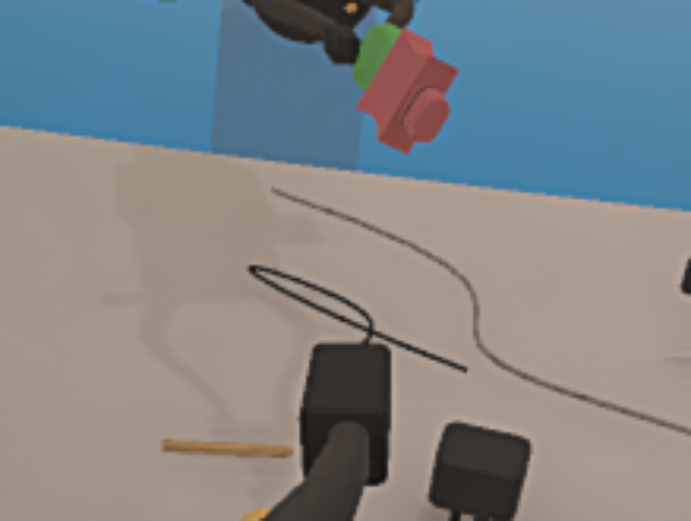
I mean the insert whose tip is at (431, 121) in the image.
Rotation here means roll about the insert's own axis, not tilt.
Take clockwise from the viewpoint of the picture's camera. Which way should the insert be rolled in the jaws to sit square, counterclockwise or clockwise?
counterclockwise
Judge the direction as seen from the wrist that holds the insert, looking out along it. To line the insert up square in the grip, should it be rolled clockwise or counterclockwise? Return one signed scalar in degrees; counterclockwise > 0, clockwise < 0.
-23
